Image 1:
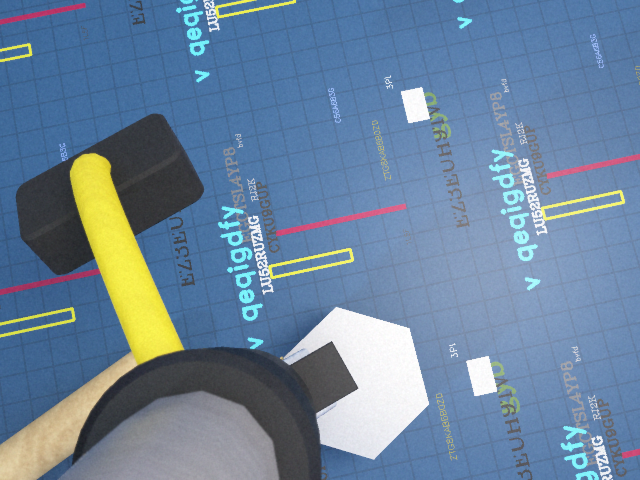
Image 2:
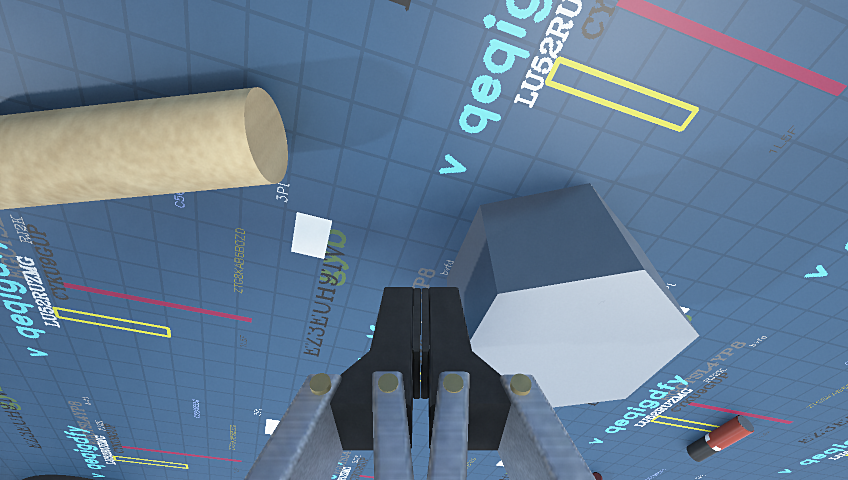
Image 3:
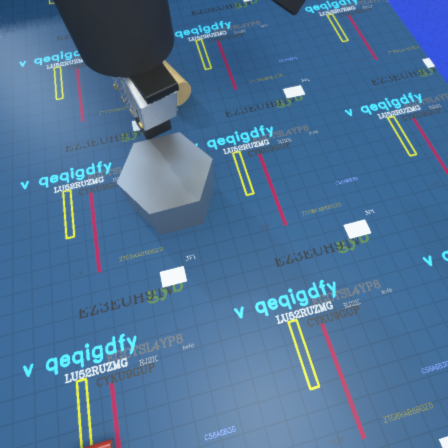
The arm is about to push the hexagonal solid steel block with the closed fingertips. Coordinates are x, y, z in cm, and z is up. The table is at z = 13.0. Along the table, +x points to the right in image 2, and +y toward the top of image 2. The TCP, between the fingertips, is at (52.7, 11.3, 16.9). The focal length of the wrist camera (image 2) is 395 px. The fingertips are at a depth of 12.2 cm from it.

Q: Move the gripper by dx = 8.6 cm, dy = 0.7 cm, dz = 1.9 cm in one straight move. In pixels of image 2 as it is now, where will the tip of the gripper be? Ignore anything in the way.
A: (750, 352)

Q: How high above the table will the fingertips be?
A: 5.8 cm

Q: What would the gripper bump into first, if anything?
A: The hexagonal solid steel block

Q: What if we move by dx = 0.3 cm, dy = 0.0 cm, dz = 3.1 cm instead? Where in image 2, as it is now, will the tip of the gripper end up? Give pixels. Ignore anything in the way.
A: (433, 411)

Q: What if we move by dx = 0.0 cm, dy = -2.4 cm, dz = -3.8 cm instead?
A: (421, 280)
